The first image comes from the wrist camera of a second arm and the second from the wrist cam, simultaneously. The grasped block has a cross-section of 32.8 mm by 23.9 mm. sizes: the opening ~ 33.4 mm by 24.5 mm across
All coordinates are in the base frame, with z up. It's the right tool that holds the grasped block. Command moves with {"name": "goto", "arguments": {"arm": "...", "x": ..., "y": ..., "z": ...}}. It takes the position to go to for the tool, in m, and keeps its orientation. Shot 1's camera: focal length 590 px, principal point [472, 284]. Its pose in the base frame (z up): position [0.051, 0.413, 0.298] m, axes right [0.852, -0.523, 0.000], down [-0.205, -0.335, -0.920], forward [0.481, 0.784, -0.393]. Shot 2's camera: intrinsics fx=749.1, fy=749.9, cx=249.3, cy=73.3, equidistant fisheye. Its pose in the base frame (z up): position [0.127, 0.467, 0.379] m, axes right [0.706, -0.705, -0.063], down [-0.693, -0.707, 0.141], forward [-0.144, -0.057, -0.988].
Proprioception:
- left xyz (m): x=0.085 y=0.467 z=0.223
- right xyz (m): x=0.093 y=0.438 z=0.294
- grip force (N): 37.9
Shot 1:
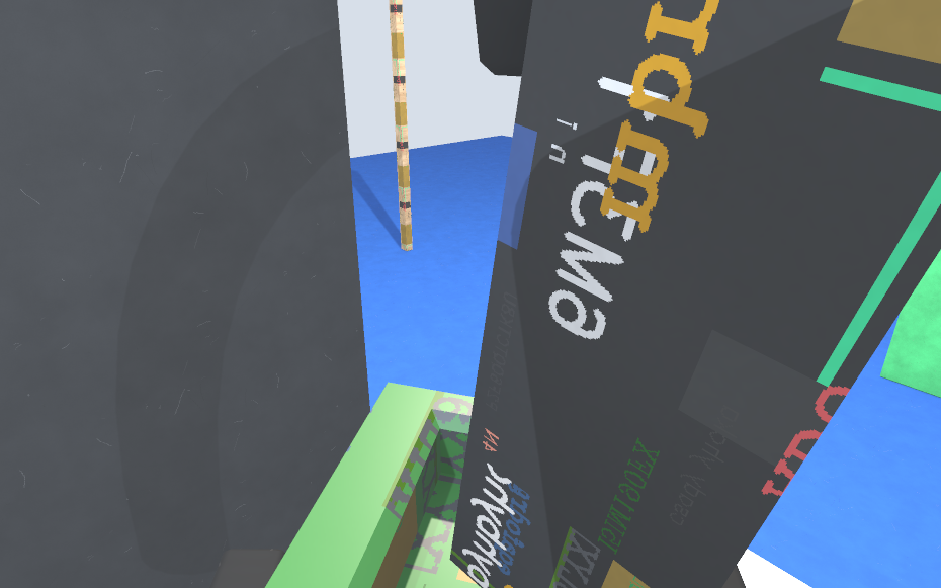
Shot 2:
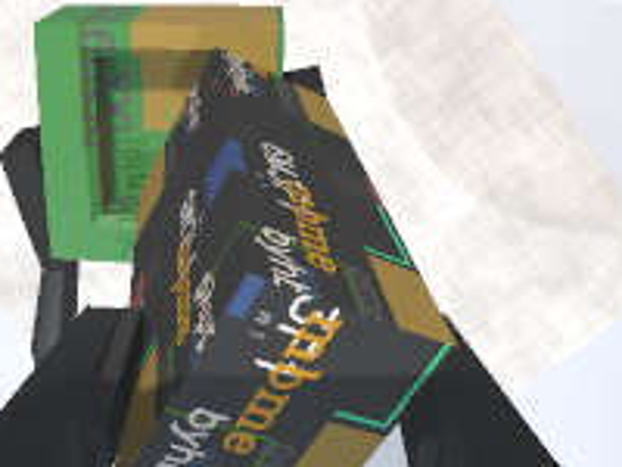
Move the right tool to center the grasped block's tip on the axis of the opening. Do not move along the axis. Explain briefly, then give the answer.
Now at x=0.093 y=0.438 z=0.294
Move by x=-0.011 y=0.010 z=0.000
x: 0.093 - 0.011 = 0.082
y: 0.438 + 0.010 = 0.448
z: 0.294 + 0.000 = 0.294
Final answer: {"name": "goto", "arguments": {"arm": "right", "x": 0.082, "y": 0.448, "z": 0.294}}
